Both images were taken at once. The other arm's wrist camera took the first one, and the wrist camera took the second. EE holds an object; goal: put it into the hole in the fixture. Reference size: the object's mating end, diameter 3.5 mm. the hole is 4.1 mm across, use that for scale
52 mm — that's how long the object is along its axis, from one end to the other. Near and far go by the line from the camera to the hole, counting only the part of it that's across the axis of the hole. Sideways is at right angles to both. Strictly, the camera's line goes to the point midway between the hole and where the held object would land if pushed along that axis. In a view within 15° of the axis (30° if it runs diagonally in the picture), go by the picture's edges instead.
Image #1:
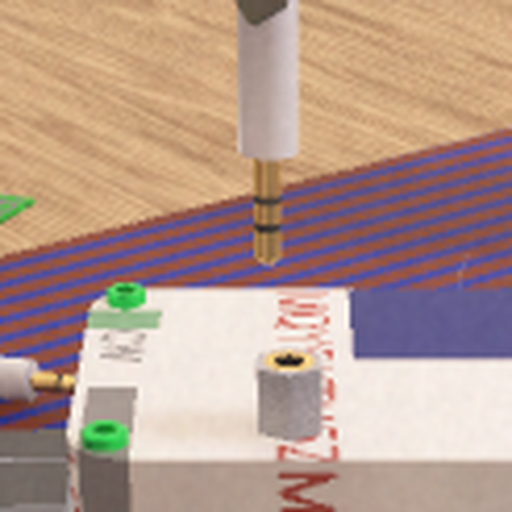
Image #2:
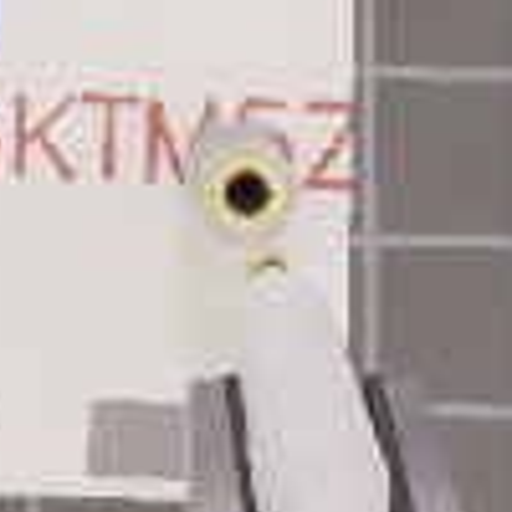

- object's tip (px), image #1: (267, 261)
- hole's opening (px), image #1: (289, 361)
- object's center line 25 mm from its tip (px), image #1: (267, 61)
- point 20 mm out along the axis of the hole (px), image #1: (288, 215)
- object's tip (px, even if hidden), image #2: (267, 269)
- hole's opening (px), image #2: (247, 193)
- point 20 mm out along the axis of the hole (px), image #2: (277, 256)
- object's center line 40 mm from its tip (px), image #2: (313, 455)
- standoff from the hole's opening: 14 mm
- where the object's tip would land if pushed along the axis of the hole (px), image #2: (247, 225)
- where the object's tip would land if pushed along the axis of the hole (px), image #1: (268, 361)
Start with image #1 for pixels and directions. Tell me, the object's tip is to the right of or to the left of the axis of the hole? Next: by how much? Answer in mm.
left, 3 mm
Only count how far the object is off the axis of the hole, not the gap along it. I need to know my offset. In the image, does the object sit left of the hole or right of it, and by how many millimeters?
Left of it, 3 mm
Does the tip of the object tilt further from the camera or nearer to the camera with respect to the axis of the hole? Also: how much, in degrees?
nearer, 3°
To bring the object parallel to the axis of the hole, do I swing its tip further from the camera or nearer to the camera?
further
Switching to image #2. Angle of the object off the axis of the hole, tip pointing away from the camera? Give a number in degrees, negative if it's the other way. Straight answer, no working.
2
